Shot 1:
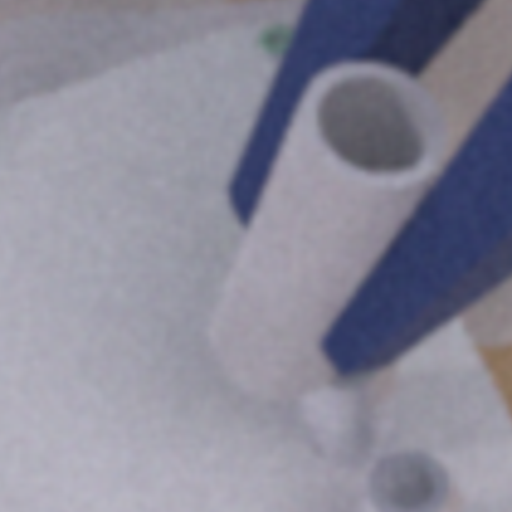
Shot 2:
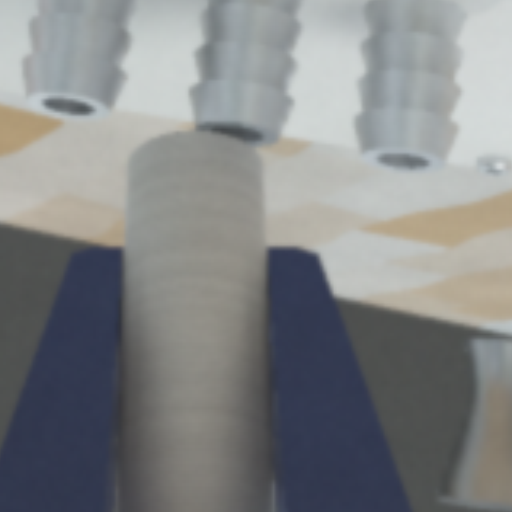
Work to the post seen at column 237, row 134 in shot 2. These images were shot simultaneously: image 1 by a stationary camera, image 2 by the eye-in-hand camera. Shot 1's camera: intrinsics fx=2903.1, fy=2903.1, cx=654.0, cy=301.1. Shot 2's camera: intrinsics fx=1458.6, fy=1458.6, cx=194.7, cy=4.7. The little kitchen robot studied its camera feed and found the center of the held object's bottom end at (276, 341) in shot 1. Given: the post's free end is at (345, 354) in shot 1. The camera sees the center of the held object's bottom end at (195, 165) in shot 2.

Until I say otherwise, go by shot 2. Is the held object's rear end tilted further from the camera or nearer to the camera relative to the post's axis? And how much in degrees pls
nearer, 16.2 deg

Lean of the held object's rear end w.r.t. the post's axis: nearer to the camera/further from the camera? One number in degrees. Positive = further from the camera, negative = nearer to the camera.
-16.2

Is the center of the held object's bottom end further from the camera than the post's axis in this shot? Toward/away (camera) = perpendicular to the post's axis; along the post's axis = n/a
yes

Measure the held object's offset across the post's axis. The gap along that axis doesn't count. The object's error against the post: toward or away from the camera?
Away

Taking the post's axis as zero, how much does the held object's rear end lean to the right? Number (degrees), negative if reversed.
6.7

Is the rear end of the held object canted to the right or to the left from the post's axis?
right

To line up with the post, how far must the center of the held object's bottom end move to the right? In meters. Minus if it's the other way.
0.0042
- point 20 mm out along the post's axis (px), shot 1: (335, 265)
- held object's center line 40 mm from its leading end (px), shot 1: (363, 148)
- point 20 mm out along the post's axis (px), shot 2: (215, 315)
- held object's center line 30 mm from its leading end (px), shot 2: (195, 420)
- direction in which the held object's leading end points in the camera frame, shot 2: [0.00, -0.80, 0.61]
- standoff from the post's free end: 0.0024 m
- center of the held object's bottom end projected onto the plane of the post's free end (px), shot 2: (197, 145)
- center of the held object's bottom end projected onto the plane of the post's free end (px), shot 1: (277, 352)
